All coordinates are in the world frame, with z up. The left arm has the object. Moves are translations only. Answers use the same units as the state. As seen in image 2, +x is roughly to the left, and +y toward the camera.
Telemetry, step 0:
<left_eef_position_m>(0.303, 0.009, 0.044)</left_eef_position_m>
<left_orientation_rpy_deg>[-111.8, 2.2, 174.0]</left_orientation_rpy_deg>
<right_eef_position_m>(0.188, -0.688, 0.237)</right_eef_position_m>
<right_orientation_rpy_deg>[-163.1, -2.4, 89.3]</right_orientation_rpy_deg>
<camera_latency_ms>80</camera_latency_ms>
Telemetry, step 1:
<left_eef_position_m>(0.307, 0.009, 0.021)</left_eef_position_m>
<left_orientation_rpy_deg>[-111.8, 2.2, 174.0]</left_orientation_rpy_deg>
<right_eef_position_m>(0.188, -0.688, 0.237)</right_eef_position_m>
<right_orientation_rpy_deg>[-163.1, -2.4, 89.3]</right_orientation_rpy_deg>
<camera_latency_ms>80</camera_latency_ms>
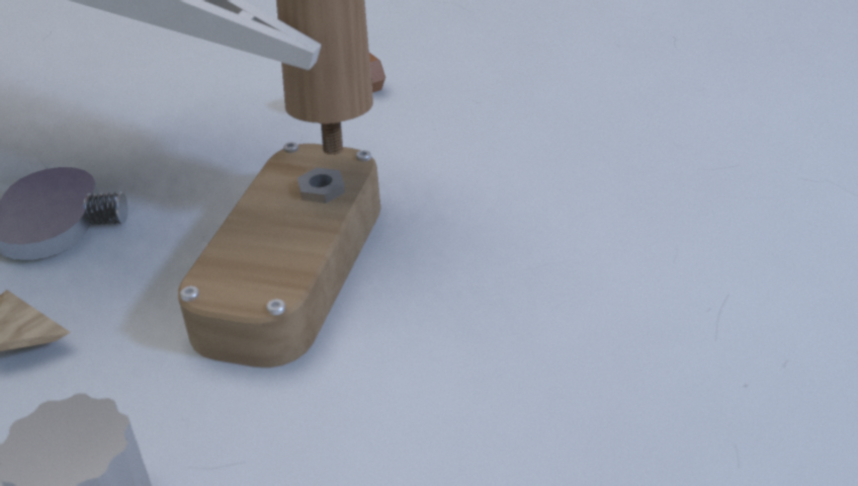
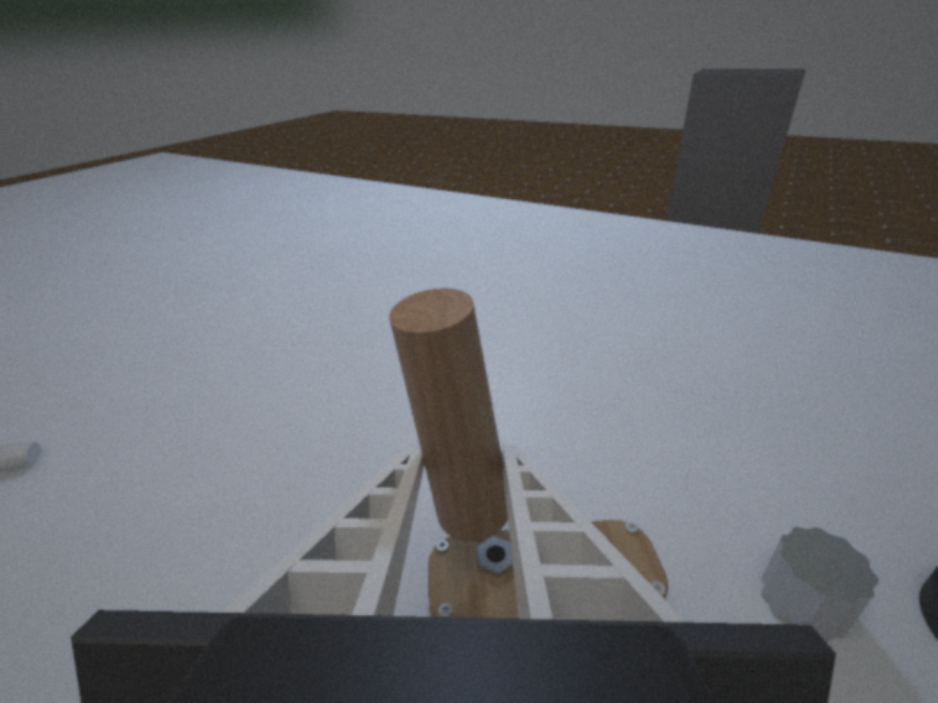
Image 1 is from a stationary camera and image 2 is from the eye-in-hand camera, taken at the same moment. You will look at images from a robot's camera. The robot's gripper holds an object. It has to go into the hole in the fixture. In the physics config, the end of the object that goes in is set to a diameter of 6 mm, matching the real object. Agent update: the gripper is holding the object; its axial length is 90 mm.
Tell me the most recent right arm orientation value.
[-163.1, -2.4, 89.3]
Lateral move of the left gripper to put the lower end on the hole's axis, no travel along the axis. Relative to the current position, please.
(-0.005, 0.003, 0.000)
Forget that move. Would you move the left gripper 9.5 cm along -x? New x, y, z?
(0.212, 0.009, 0.021)
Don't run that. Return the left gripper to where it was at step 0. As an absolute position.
(0.303, 0.009, 0.044)
